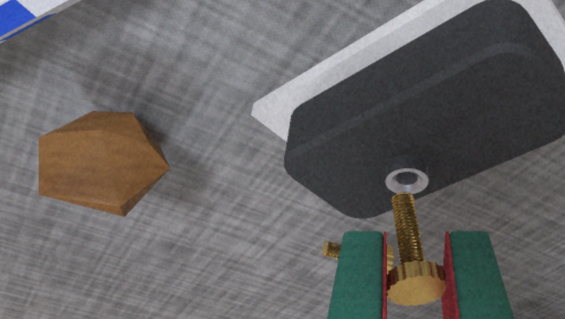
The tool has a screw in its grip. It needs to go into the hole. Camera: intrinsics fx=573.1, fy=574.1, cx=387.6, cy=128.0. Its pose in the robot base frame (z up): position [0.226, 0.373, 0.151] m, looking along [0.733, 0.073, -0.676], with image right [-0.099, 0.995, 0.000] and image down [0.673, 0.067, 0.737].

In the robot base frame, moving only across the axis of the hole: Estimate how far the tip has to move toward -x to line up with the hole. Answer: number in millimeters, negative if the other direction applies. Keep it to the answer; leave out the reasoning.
-1.9
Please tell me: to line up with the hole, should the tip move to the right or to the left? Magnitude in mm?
Right, 1.1 mm
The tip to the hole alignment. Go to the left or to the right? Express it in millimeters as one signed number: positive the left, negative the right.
-1.1
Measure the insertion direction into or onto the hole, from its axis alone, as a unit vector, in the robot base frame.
[0.00, 0.00, -1.00]
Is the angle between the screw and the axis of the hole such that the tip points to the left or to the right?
Left
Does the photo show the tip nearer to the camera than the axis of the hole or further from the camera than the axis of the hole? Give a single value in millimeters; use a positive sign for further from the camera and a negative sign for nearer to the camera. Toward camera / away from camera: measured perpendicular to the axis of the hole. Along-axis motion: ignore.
-2.0
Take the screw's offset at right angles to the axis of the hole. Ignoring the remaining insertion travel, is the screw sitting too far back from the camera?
No.
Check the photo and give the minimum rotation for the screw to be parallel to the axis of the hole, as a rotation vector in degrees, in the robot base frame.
[6, 1, 0]
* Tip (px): x=402, y=198
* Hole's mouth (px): x=406, y=181
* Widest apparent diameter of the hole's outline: 23 px
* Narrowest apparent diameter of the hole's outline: 14 px
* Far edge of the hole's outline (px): x=407, y=188
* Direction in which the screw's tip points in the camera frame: [-0.11, -0.72, 0.68]
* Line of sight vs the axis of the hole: 53°
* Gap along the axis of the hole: 6.0 mm
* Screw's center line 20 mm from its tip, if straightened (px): x=404, y=282
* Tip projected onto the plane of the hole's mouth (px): x=402, y=176
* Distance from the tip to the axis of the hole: 2.3 mm
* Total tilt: 6°
